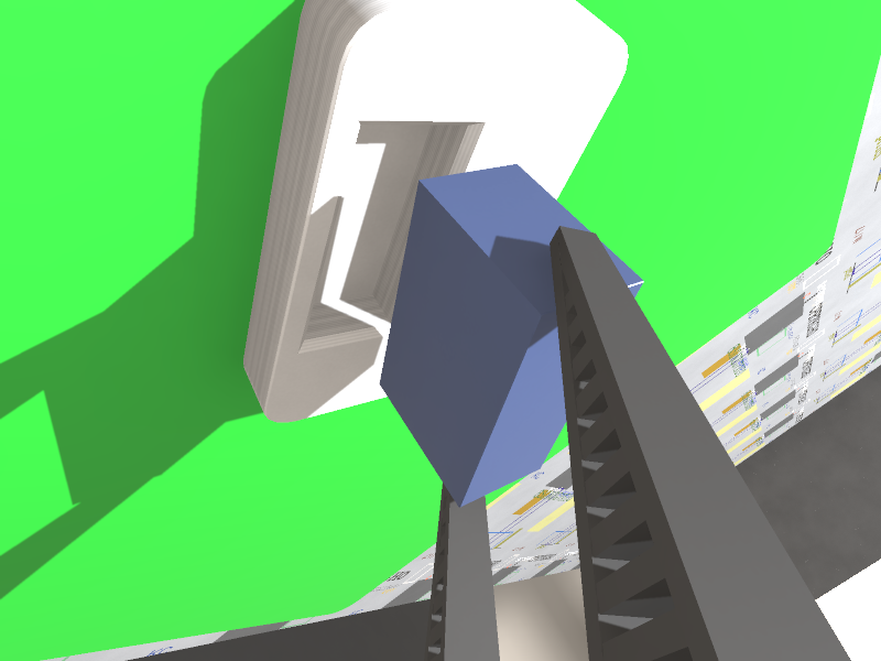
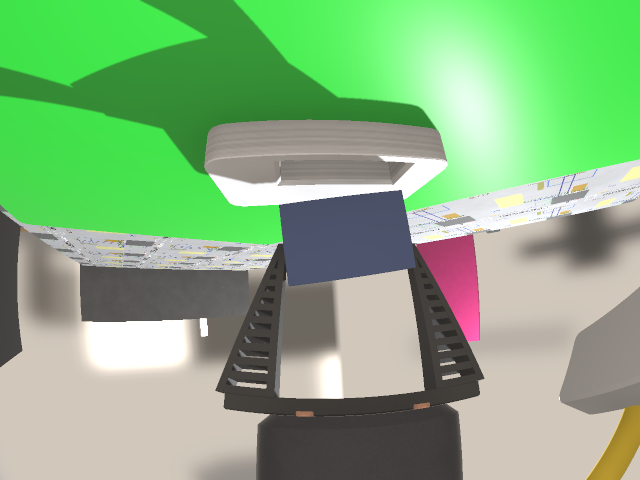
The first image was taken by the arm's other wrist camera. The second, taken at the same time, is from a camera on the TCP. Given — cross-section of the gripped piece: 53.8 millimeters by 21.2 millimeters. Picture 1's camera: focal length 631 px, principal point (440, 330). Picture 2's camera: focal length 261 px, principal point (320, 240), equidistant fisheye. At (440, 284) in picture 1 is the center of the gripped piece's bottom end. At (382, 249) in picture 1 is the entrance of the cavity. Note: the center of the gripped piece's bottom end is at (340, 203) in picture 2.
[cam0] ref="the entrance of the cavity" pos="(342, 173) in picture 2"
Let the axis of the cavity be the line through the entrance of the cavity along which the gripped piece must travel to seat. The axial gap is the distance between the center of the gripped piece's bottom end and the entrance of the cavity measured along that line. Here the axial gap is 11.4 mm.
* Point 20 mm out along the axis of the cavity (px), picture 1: (428, 318)
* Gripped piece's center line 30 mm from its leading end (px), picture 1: (526, 390)
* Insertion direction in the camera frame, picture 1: [-0.48, -0.73, 0.49]
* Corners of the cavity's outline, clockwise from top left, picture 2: (279, 163), (409, 164), (391, 183), (280, 184)
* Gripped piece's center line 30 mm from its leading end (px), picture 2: (349, 267)
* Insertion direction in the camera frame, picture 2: [-0.06, -0.99, 0.16]
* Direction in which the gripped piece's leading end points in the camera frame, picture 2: [-0.13, -0.98, 0.14]
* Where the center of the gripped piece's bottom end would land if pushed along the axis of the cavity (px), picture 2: (338, 180)
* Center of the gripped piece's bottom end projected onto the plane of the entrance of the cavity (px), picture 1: (414, 248)
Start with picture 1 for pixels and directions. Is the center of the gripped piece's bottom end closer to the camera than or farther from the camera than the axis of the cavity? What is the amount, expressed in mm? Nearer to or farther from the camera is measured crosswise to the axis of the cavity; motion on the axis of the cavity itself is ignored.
Farther, 6 mm
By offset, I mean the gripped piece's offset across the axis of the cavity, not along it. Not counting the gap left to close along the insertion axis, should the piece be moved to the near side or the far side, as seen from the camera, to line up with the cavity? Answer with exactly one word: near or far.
near
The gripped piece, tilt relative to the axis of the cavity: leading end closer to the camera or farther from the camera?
Farther
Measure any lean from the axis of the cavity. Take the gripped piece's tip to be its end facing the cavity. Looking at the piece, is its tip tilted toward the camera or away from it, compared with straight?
away
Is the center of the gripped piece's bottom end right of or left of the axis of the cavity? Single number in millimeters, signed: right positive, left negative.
6
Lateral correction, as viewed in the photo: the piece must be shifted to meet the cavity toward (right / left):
Left
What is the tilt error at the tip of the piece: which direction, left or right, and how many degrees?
Left, 3.3°
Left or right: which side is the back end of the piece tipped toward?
Right
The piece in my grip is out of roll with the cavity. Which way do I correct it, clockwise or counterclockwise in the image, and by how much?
Clockwise, by 6.2°.
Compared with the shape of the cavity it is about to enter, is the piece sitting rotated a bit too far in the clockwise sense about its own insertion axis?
No
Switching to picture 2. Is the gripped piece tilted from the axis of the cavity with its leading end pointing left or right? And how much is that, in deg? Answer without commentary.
Left, 4.0°
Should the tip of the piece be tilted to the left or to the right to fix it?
The tip should be tilted to the right.
